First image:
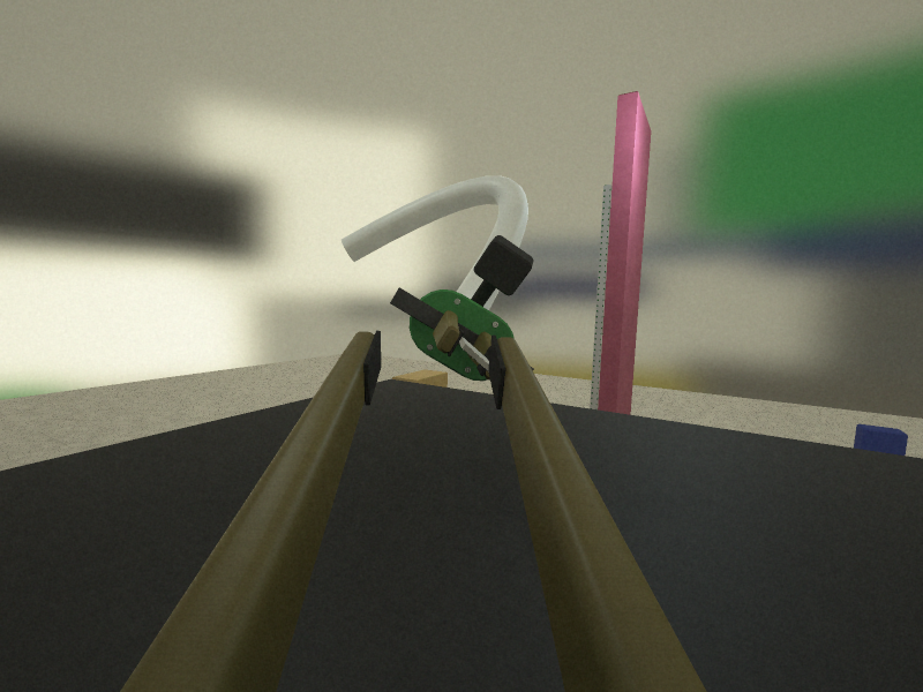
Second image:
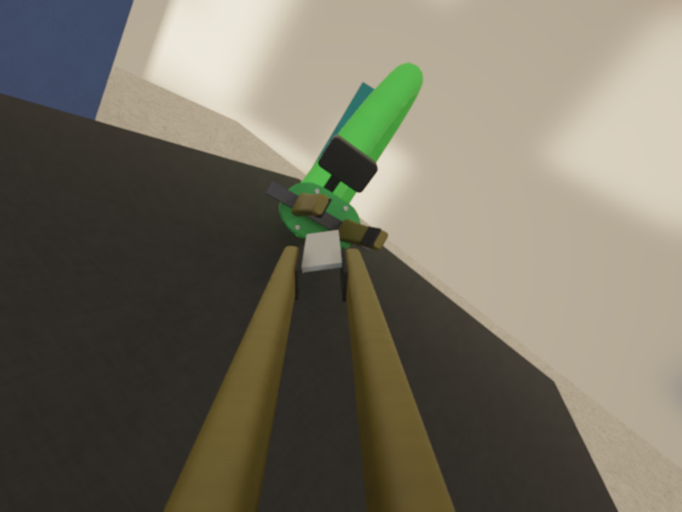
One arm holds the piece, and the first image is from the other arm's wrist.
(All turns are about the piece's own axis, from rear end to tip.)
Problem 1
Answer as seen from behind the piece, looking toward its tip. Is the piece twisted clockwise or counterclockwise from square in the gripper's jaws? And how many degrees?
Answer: Counterclockwise, 11 degrees
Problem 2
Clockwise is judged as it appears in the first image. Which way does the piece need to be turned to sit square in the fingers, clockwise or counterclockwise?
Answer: Counterclockwise
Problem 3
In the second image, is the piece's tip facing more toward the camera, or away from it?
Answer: Away
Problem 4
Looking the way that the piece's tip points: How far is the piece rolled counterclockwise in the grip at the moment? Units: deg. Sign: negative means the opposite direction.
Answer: 11
